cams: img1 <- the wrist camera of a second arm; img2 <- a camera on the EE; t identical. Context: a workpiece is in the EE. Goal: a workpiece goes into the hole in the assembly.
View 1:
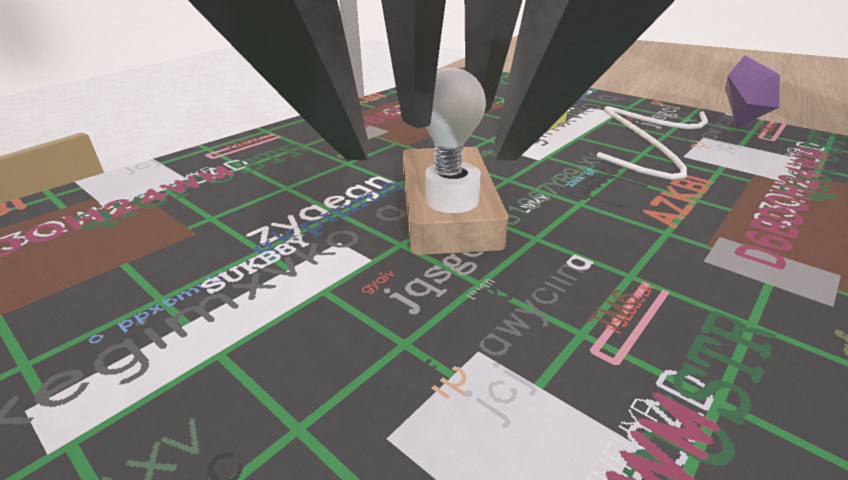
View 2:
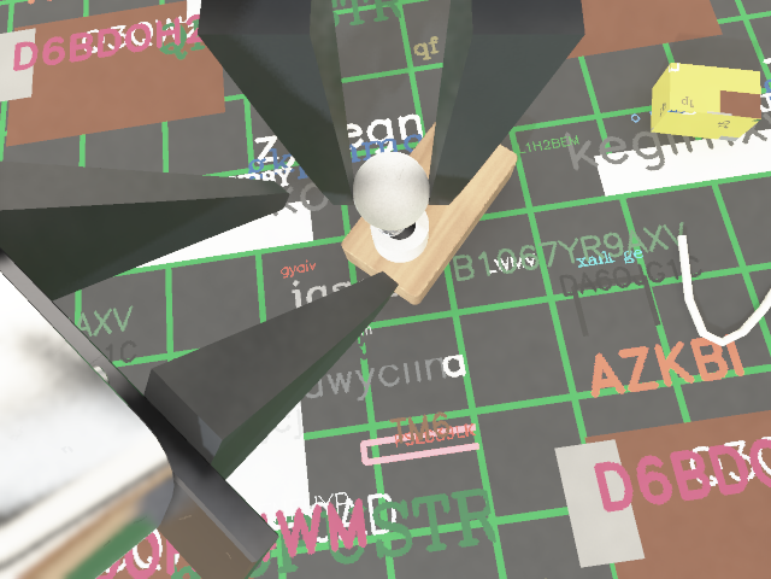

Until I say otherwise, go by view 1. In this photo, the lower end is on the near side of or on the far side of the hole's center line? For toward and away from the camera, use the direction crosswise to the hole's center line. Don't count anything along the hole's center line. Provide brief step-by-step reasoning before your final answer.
View 1: lower end at (447, 170), hole at (452, 172)
View 2: lower end at (391, 222), hole at (399, 224)
Let g be the gap along the axis, d the offset away from view 1's camera, and s the offset to the right in view 1
s ≈ -2.3 mm
In view 1 it looks 0.9 mm out along the axis: 0.91 g + 0.42 d = 0.9
In view 2 it looks -3.2 mm across the axis (right is positive): 0.74 d + 0.67 s = -3.2
Solving: g = 2.0 mm, d = -2.2 mm
=> near side
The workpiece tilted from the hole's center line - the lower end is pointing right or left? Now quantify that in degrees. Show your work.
Lower end at (447, 170)
30 mm back along its center line: (451, 96)
If it were straight, that would be at (448, 97)
The difference has a component of 3.3 px right
At about 2.63 px/mm, that's 3.3 / 2.63 = 1.3 mm
Its upper end leans asin(1.3 / 30) = 2° that way, so its lower end points left
=> left, 2 degrees
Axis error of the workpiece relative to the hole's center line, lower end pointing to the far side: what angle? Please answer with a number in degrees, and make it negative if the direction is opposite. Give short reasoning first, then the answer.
If it were straight, the workpiece would be seen about 66° from end-on
It's seen about 67° from end-on
Its upper end leans 67 - 66 = 1° to the far side, so its lower end points to the near side
=> -1
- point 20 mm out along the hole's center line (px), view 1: (453, 126)
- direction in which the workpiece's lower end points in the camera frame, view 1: [-0.04, 0.85, 0.53]
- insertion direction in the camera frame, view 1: [0.00, 0.83, 0.55]
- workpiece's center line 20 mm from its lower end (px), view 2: (391, 201)
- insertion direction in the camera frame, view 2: [0.05, 0.25, 0.97]
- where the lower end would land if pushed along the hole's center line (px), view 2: (391, 224)
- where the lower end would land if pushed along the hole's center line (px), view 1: (447, 174)
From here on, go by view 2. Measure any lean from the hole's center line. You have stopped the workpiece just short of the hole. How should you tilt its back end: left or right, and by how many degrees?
Left, 3°
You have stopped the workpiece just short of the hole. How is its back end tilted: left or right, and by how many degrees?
Right, 3°
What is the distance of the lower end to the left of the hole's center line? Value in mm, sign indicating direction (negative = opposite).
3.2
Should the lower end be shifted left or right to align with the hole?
right
